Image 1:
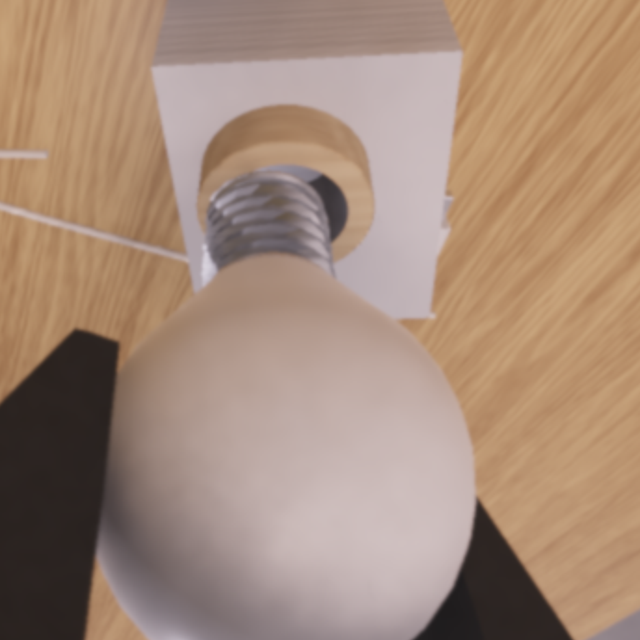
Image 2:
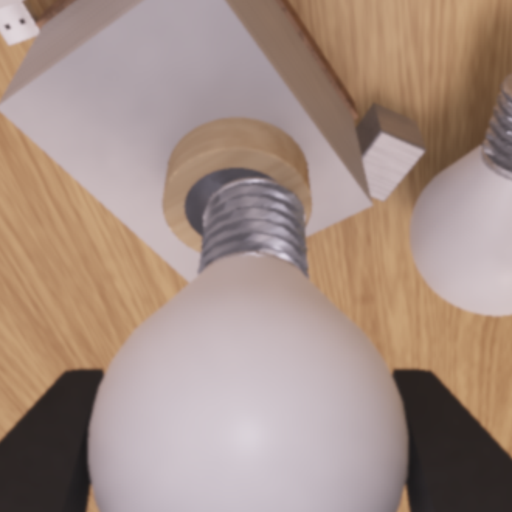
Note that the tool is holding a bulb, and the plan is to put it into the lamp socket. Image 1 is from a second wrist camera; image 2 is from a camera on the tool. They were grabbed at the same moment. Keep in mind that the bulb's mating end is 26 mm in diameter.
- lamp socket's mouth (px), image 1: (285,214)
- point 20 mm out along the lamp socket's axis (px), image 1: (286,281)
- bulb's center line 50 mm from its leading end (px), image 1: (277,416)
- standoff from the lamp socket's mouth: 2.3 mm
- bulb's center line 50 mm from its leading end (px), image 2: (249,390)
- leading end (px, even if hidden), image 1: (265,215)

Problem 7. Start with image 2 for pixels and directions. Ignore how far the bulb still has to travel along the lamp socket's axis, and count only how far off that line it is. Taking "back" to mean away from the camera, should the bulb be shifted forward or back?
back

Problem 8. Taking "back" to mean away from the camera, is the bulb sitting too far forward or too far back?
too far forward
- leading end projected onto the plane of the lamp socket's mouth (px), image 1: (265,208)
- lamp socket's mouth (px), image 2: (237,209)
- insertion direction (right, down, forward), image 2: [0.00, -0.67, 0.75]
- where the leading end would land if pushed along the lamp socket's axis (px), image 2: (254,207)
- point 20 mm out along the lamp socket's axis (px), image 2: (236,266)
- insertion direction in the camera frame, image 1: [0.00, -0.67, 0.75]

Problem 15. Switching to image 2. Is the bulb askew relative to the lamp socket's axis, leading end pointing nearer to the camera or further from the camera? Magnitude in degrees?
nearer, 2.5°
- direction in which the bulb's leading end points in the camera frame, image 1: [-0.05, -0.65, 0.76]

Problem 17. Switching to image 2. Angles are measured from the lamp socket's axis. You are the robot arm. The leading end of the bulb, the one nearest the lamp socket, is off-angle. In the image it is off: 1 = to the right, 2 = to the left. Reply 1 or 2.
1

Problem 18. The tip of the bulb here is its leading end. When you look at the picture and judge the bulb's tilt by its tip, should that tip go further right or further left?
The tip should go further left.
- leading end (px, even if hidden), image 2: (254,213)

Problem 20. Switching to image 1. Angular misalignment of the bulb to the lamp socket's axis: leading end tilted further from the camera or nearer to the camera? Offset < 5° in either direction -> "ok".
ok

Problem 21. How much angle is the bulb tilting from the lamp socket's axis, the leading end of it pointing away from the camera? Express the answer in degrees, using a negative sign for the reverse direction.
+1.3

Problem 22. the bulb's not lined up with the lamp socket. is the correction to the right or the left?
to the right

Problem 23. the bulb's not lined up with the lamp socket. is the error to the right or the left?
to the left
